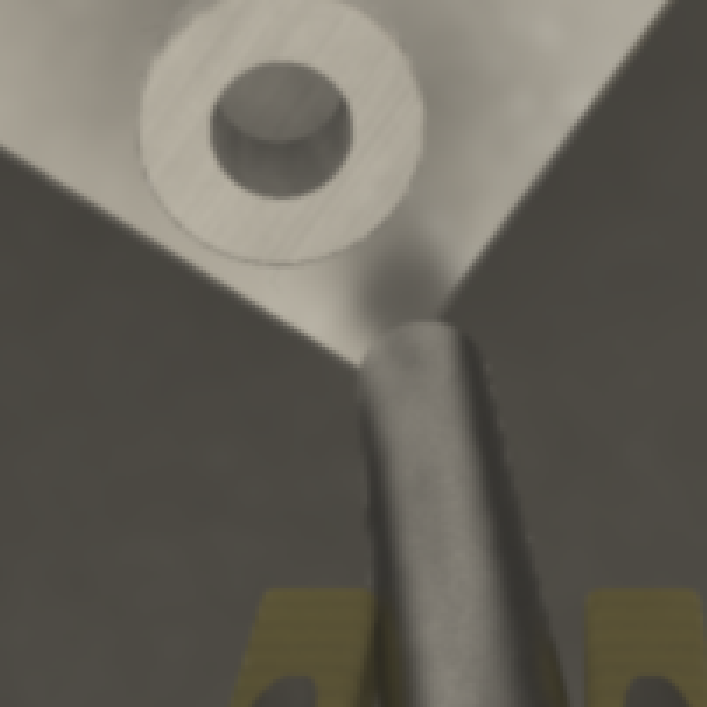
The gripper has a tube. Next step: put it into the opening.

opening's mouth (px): [282, 130]
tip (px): [423, 384]
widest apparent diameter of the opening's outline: 145 px
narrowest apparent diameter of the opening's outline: 137 px
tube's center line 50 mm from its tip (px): [463, 644]
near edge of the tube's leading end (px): [415, 322]
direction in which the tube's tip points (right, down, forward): [-0.13, -0.24, 0.96]
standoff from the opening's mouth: 2.8 mm
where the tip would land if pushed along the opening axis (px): [421, 373]

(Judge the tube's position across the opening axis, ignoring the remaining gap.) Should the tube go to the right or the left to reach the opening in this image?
The left

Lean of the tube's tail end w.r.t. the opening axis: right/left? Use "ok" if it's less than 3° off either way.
ok

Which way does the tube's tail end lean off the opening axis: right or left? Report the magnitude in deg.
left, 1°

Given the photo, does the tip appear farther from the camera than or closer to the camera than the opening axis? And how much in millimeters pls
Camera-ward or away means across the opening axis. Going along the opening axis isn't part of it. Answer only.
farther, 25.8 mm

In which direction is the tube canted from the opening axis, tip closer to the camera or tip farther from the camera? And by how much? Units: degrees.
farther, 1°
